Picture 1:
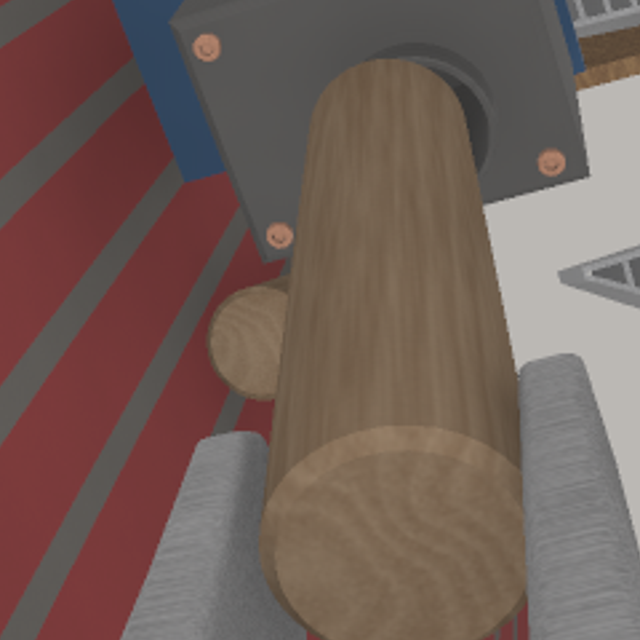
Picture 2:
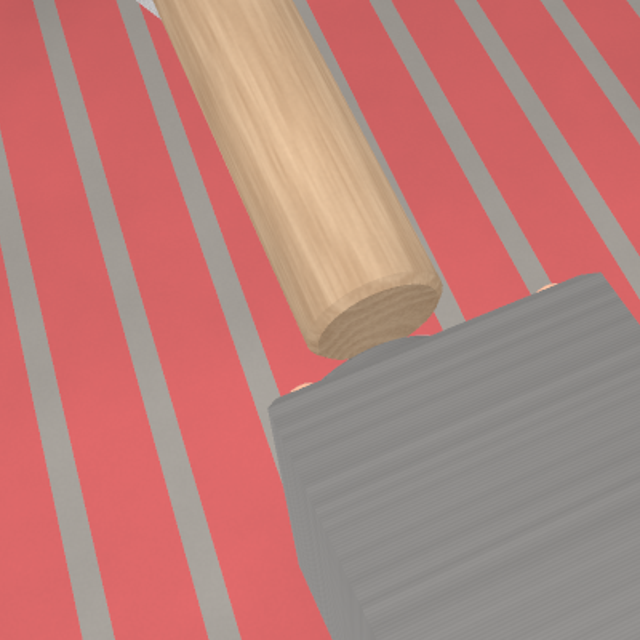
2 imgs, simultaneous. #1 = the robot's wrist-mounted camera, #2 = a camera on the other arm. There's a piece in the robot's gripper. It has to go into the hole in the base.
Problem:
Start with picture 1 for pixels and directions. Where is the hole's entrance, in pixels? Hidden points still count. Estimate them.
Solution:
x=414, y=136
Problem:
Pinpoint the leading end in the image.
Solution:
x=387, y=131
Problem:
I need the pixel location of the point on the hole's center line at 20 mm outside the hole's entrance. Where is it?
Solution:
x=407, y=187
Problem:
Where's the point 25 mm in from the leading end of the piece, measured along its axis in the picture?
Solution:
x=390, y=190
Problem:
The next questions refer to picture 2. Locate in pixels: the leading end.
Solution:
x=378, y=323
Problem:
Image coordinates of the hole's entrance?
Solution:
x=375, y=390
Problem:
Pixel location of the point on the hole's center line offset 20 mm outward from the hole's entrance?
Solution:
x=322, y=292
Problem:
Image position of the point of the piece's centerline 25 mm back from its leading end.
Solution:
x=320, y=203
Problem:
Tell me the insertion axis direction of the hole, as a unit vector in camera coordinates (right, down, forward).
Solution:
[0.42, 0.79, -0.45]
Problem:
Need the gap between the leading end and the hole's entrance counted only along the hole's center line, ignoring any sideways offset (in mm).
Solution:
11.7
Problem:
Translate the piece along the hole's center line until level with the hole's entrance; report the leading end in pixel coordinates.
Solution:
x=411, y=380
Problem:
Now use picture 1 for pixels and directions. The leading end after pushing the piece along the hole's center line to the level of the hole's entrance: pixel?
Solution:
x=393, y=104
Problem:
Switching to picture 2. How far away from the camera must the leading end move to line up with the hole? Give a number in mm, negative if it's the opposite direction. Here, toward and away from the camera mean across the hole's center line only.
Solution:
-3.3
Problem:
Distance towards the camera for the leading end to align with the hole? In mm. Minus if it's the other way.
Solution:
3.3
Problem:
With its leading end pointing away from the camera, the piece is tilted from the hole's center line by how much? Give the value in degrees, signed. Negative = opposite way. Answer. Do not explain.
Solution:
5
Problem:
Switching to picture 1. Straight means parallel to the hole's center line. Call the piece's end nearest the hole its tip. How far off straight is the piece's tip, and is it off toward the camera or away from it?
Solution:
4°, away from the camera
